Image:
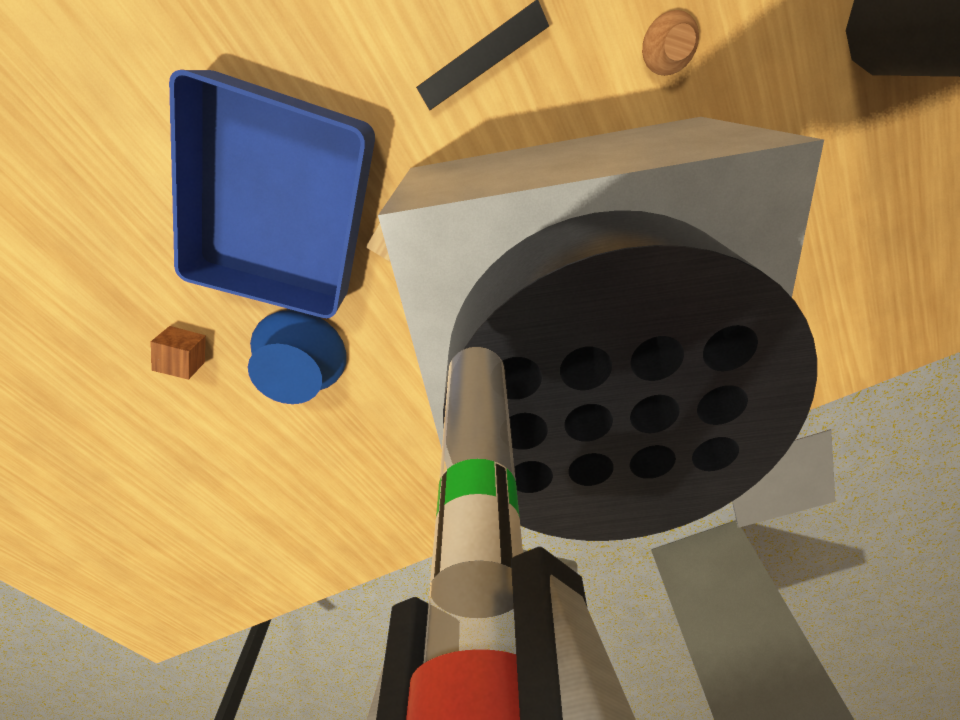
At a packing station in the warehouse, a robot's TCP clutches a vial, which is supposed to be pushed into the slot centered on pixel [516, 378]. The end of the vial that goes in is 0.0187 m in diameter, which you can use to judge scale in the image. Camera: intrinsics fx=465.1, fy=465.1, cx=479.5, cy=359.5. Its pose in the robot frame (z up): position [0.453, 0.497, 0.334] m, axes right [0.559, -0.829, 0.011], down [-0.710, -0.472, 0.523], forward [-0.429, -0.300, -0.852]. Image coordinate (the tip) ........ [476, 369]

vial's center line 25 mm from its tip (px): [476, 415]
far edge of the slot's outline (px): [517, 399]
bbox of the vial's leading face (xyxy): [451, 347, 501, 389]
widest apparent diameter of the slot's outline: 51 px
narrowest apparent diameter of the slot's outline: 42 px
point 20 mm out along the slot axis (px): [520, 408]
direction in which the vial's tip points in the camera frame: [-0.01, -0.52, 0.85]
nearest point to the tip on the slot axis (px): [522, 422]
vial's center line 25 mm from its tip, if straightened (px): [476, 415]
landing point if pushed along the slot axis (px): [476, 330]
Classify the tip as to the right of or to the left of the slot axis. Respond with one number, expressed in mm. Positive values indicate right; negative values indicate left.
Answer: -14
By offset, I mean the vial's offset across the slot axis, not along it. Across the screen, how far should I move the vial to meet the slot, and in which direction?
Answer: 14 mm to the right
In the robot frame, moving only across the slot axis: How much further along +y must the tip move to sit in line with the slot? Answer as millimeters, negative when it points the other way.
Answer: -27
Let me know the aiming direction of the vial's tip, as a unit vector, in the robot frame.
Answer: [0.00, 0.00, -1.00]
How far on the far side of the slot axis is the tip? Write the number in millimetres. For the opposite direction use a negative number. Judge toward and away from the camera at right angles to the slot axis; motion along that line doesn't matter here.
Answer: -24
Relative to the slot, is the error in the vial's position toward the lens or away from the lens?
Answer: Toward the lens
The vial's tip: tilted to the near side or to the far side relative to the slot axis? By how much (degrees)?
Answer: 0°
